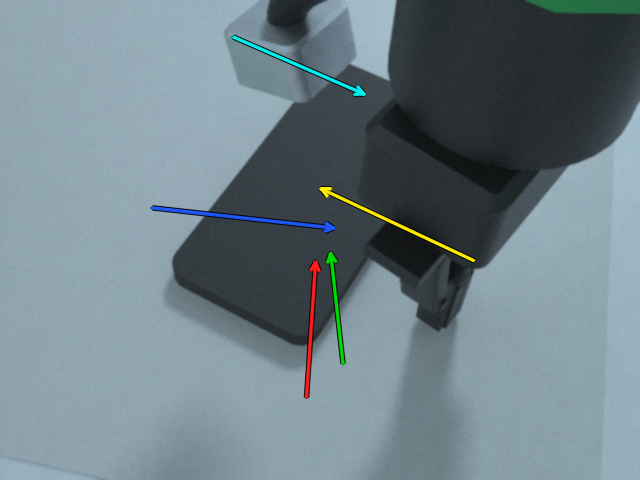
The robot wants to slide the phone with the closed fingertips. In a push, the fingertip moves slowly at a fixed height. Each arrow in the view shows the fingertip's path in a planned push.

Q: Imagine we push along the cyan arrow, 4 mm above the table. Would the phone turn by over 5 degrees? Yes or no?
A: Yes
